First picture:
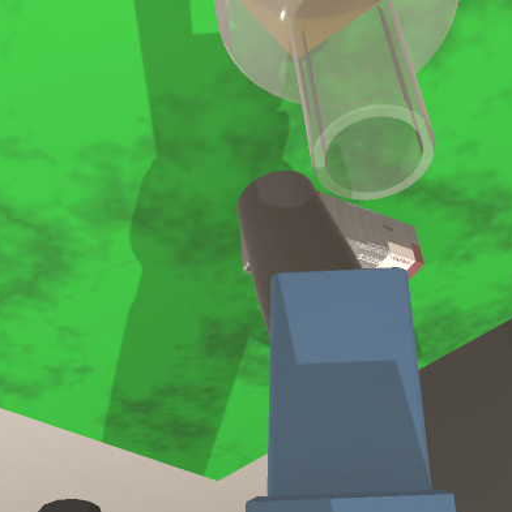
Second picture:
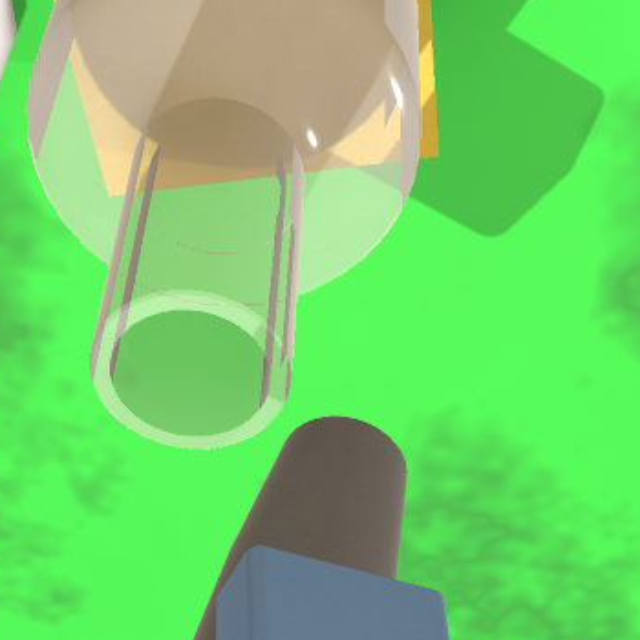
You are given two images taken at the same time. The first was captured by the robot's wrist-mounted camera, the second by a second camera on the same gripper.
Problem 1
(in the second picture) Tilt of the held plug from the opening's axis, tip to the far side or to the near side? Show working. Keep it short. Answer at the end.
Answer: Tip at (343,468)
10 mm back along its center line: (326,523)
If it were straight, that would be at (341,530)
The difference has a component of 4.0 px to the near side
At about 6.13 px/mm, that's 4.0 / 6.13 = 0.7 mm
Its rear end leans asin(0.7 / 10) = 4° that way, so its tip points to the far side
Final answer: Far side
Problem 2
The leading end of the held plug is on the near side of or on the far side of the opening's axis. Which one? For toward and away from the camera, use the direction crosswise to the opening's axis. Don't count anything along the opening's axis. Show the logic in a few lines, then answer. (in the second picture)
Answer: The second picture: tip at (343,468), opening at (189,376)
The first picture: tip at (276,201), opening at (374,156)
Let g be the gap along the axis, d the offset away from the second picture's camera, and s the offset to the right in the second picture
s ≈ 19.1 mm
In the second picture it looks 8.0 mm out along the axis: 0.65 g + 0.76 d - 0.07 s = 8.0
In the first picture it looks 3.7 mm out along the axis: 0.68 g - 0.72 d + 0.12 s = 3.7
Solving: g = 7.9 mm, d = 5.5 mm
Final answer: Far side
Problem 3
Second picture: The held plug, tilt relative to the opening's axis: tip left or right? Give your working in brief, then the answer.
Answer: Tip at (343,468)
10 mm back along its center line: (326,523)
If it were straight, that would be at (341,530)
The difference has a component of 15.5 px left
At about 8.81 px/mm, that's 15.5 / 8.81 = 1.8 mm
Its rear end leans asin(1.8 / 10) = 10° that way, so its tip points right
Final answer: Right
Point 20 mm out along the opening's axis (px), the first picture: (392,231)
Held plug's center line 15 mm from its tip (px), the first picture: (299,258)
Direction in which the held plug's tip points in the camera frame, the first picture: [-0.30, -0.75, 0.58]
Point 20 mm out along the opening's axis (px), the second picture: (173,495)
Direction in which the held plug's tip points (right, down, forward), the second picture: [0.24, -0.70, 0.67]
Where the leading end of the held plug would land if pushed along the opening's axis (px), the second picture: (344,424)
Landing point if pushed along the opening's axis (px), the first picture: (272,173)
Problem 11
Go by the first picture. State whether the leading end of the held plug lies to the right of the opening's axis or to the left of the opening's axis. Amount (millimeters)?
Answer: Left, 19.9 mm
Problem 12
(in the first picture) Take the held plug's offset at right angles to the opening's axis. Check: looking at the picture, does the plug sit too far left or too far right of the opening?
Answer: Too far left
